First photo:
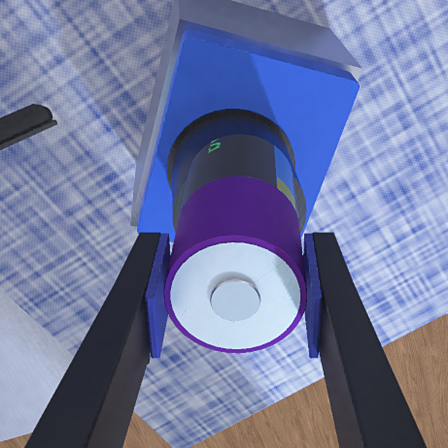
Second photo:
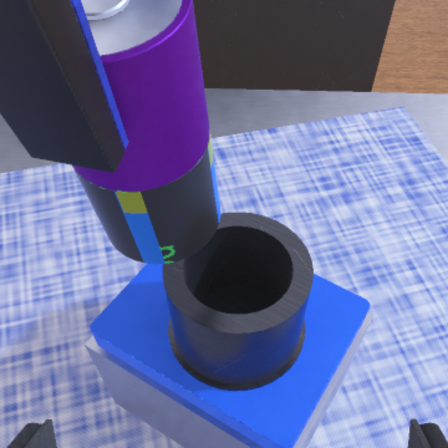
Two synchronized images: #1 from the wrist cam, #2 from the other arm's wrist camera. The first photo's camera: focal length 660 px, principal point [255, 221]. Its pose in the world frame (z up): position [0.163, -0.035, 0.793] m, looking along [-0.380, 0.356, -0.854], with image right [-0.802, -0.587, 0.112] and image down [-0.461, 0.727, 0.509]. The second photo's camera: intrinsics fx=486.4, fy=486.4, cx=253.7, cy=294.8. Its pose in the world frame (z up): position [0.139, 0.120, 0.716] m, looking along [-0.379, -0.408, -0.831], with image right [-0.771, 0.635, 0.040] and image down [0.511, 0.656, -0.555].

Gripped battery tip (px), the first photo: [240, 183]
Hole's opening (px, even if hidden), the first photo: [240, 216]
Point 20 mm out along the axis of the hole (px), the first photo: [245, 246]
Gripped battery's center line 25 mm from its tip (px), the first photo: [239, 222]
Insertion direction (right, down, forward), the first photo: [-0.11, -0.51, 0.85]
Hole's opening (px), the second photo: [238, 267]
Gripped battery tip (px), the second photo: [163, 215]
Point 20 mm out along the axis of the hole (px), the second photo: [239, 224]
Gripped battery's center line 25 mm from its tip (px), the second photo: [143, 151]
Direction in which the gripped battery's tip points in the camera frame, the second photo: [0.02, 0.47, 0.88]
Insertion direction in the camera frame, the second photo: [-0.04, 0.56, 0.83]
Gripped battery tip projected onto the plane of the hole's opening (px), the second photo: [169, 254]
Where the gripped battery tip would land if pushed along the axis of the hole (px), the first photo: [235, 158]
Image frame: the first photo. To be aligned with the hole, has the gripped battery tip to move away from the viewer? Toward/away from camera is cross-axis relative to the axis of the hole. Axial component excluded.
Yes
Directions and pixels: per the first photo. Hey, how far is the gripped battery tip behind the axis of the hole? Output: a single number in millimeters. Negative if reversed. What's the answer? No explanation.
-22.1
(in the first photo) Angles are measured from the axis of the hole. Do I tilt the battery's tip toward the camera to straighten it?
Yes.
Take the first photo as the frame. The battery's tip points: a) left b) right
b
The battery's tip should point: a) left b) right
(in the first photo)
a
